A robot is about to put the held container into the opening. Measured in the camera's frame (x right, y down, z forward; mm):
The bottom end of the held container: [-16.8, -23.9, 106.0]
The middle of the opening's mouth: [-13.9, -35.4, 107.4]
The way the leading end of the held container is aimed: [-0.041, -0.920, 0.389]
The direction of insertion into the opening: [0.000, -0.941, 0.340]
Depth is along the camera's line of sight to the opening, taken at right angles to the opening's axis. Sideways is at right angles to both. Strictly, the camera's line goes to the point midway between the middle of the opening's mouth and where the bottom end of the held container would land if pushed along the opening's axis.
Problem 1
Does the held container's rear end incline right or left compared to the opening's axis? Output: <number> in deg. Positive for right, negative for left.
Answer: 2
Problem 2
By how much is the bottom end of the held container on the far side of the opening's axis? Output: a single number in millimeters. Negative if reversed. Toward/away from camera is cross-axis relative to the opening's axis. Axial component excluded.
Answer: 3.1
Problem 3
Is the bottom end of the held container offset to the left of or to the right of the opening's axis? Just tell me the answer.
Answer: Left
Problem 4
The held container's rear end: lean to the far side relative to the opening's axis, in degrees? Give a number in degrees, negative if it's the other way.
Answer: -3
